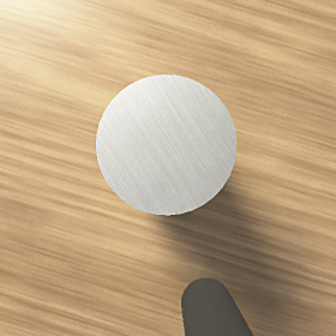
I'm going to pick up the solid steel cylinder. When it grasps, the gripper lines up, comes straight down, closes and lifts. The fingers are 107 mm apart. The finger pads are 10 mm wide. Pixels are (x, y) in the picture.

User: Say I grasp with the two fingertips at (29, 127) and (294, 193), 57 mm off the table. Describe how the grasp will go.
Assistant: It slips out as the fingers close.
